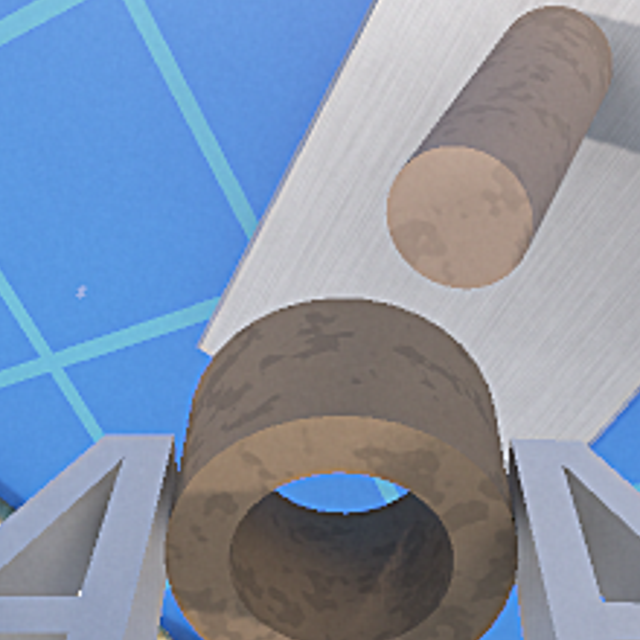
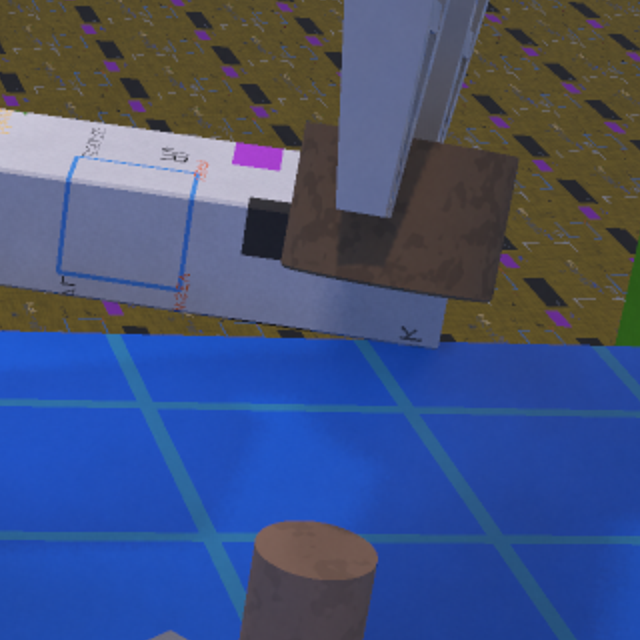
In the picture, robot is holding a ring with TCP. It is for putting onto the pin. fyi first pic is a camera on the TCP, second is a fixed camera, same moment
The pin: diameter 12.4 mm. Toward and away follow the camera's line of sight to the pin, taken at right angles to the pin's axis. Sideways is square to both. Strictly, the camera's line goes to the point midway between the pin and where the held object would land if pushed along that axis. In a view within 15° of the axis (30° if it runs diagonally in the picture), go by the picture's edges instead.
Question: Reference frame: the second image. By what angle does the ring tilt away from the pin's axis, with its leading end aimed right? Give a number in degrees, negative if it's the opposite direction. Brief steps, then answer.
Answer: Leading end at (385, 284)
10 mm back along its center line: (404, 178)
If it were straight, that would be at (403, 184)
The difference has a component of 1.0 px right
At about 10.82 px/mm, that's 1.0 / 10.82 = 0.1 mm
Its rear end leans asin(0.1 / 10) = 1° that way, so its leading end points left
So: -1

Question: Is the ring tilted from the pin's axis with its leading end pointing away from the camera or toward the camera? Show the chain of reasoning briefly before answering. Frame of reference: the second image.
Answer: If it were straight, the ring would be seen about 69° from end-on
It's seen about 88° from end-on
Its rear end leans 88 - 69 = 19° away from the camera, so its leading end points toward the camera
So: Toward

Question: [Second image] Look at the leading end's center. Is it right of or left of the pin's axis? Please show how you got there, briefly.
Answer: Leading end at (385, 284), pin at (316, 549)
Gap along the axis ≈ 29.1 mm
Pushed straight on, it lands at (337, 554)
Its miss has a component of 21.7 px right
Scale that way ≈ 10.1 px/mm
Offset = 21.7 / 10.1 = 2.1 mm
So: Right

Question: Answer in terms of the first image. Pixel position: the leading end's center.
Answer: (342, 434)

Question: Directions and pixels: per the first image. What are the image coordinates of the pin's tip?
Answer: (458, 220)

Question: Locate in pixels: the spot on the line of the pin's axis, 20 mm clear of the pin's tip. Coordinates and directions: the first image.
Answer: (384, 338)

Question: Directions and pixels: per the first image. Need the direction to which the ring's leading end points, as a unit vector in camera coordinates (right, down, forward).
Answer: [0.01, -0.61, 0.79]

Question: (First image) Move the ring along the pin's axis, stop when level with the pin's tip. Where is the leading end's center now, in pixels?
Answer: (457, 244)
